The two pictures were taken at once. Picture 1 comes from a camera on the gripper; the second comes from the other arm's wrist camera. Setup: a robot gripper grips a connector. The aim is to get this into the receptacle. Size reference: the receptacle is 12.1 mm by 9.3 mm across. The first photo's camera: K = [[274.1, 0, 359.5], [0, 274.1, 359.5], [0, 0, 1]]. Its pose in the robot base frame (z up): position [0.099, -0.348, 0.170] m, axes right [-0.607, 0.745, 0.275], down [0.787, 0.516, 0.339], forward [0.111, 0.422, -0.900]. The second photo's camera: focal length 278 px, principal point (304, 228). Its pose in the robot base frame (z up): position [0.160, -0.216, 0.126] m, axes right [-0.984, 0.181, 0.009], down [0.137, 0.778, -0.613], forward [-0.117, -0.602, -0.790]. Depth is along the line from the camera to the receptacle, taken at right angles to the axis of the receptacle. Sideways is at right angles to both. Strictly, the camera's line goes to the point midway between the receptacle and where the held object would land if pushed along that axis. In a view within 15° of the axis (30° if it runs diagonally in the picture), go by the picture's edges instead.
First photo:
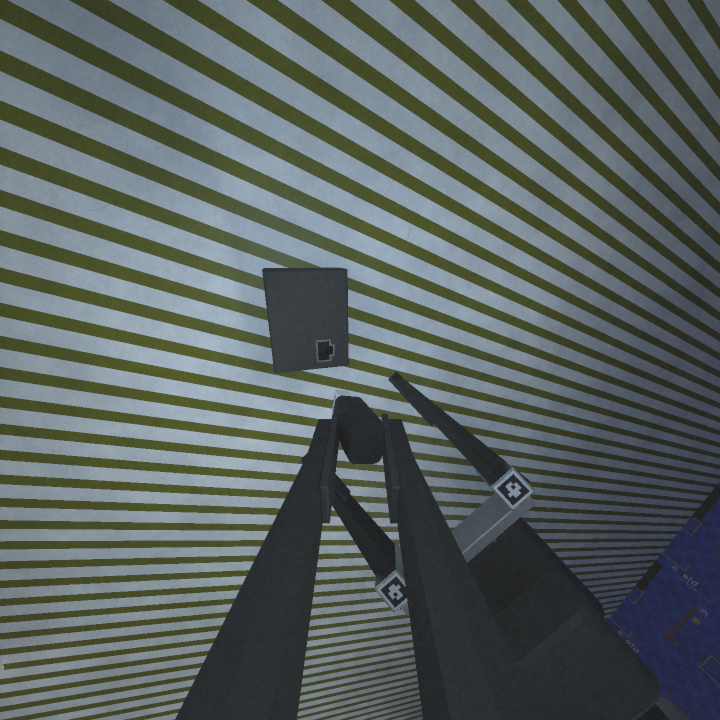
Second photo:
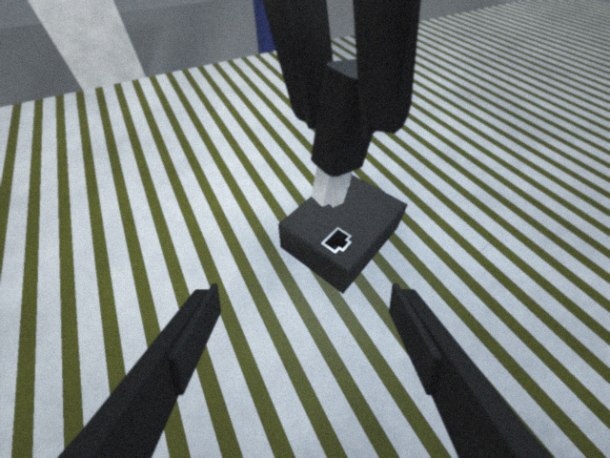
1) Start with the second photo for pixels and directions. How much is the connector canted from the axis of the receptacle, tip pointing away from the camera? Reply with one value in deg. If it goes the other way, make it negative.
-7
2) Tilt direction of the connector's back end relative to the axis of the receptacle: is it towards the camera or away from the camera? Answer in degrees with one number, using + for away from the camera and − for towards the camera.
7
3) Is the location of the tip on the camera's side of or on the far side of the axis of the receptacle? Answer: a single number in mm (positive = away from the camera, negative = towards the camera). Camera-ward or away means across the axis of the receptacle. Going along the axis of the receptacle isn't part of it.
-11.6
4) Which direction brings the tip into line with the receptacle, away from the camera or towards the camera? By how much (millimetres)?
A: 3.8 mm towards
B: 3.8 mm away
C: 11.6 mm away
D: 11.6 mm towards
C
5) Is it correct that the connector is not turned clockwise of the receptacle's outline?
No
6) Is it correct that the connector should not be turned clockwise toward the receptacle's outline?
Yes
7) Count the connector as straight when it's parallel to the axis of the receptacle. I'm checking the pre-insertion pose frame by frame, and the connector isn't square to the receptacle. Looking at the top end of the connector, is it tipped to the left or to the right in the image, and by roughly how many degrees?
To the right, about 5°
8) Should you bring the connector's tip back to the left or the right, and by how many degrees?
The right, 5°
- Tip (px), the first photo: (339, 401)
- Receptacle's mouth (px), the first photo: (323, 350)
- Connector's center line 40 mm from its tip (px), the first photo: (364, 438)
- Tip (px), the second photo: (328, 197)
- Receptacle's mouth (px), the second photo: (336, 239)
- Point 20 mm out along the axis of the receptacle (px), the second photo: (340, 214)
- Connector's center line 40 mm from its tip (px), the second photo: (355, 85)
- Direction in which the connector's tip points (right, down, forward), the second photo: [-0.12, 0.68, 0.72]
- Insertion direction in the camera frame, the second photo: [-0.01, 0.61, 0.79]
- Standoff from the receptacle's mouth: 42.1 mm
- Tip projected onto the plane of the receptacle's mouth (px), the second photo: (322, 256)
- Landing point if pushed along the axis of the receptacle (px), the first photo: (325, 370)
